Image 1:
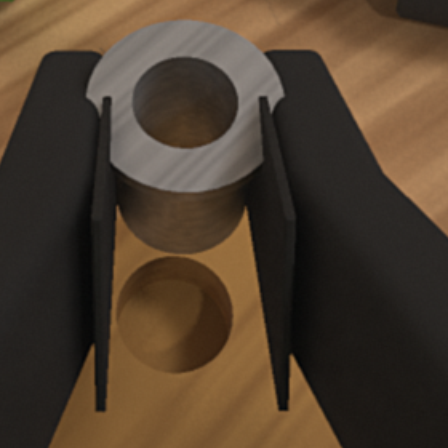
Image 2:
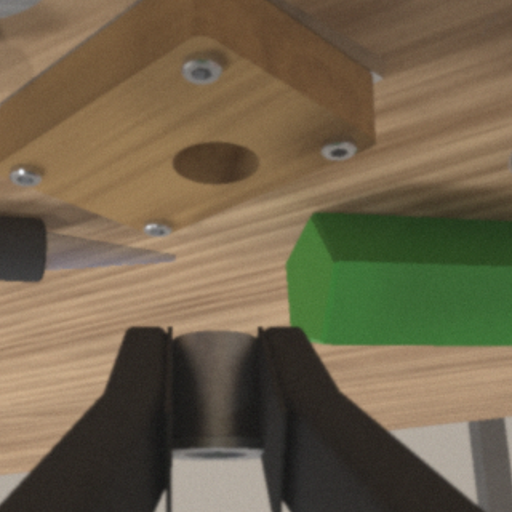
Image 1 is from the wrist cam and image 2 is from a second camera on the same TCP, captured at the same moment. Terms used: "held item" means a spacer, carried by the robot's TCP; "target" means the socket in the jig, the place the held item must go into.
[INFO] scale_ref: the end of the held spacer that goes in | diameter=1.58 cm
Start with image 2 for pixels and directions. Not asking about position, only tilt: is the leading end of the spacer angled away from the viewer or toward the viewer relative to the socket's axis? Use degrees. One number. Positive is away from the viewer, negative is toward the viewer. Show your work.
If it were straight, the spacer would be seen about 73° from end-on
It's seen about 76° from end-on
Its tail end leans 76 - 73 = 3° away from the viewer, so its leading end points toward the viewer
Final answer: -3

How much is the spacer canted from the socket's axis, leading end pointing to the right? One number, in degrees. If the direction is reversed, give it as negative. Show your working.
Leading end at (215, 340)
20 mm back along its center line: (216, 449)
If it were straight, that would be at (213, 448)
The difference has a component of 2.4 px to the right
At about 5.6 px/mm, that's 2.4 / 5.6 = 0.4 mm
Its tail end leans asin(0.4 / 20) = 1° that way, so its leading end points to the left
Final answer: -1
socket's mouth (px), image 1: (174, 312)
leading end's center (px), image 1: (181, 193)
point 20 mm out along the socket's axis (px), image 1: (180, 262)
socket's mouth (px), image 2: (215, 164)
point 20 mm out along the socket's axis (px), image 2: (214, 261)
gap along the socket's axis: 34.4 mm
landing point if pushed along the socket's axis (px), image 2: (217, 172)
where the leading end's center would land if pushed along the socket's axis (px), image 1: (171, 290)
